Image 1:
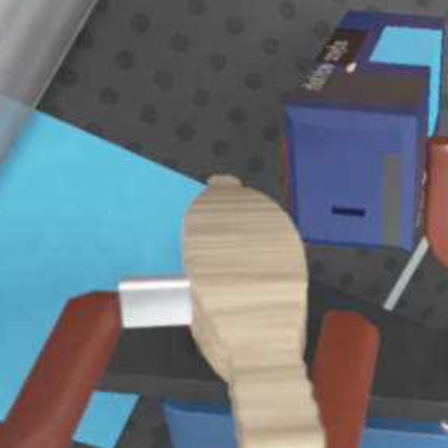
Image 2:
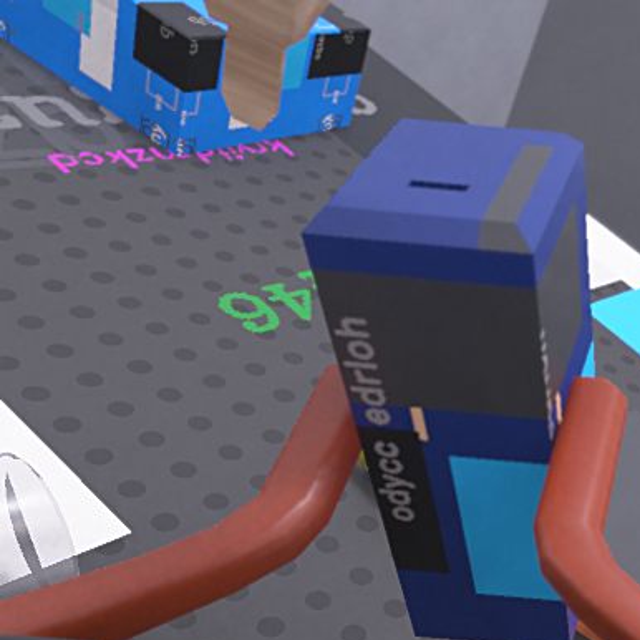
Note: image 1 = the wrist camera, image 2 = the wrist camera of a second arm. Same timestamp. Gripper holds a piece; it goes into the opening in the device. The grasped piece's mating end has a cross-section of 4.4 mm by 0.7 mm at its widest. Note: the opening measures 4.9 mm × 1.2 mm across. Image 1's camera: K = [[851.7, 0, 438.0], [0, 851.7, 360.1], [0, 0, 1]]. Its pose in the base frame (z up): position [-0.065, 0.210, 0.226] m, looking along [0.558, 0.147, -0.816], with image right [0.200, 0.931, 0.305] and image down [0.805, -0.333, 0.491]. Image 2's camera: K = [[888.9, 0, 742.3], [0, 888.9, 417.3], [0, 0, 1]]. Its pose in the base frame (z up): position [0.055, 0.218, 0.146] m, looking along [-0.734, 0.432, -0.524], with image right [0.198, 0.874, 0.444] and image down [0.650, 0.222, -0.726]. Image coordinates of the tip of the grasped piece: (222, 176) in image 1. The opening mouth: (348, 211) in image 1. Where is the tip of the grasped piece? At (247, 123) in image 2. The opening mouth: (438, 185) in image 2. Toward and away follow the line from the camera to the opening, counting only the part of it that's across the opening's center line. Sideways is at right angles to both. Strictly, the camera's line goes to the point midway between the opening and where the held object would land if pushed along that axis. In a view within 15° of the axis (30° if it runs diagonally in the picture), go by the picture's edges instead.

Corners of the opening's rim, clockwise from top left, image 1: (331, 206), (365, 209), (365, 216), (331, 214)
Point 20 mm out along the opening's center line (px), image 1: (322, 281)
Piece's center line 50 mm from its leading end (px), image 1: (266, 380)
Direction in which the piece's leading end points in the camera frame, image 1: [-0.28, -0.56, 0.78]
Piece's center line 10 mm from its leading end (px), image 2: (259, 12)
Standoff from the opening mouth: 1.7 mm
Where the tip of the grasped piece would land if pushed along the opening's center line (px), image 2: (253, 143)
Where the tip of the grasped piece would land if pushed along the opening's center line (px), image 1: (225, 171)
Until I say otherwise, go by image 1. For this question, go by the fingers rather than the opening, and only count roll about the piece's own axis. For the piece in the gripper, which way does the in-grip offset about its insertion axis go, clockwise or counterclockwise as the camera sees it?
clockwise
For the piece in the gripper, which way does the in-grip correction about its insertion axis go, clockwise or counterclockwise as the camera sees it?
counterclockwise
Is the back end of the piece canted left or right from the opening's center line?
Right
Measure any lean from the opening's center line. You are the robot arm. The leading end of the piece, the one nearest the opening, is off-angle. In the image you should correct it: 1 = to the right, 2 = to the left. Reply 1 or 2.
1
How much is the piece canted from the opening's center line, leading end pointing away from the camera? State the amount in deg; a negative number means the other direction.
+11.2
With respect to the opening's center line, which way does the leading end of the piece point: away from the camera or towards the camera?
Away
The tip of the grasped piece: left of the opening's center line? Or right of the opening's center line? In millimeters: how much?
Left, 17.8 mm
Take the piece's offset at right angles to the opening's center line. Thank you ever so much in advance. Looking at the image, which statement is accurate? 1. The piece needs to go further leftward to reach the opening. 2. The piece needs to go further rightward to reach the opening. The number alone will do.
2
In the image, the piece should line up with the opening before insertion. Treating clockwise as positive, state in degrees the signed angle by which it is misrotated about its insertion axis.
+3.8°
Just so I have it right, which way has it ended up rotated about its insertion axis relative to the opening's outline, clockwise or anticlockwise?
Clockwise
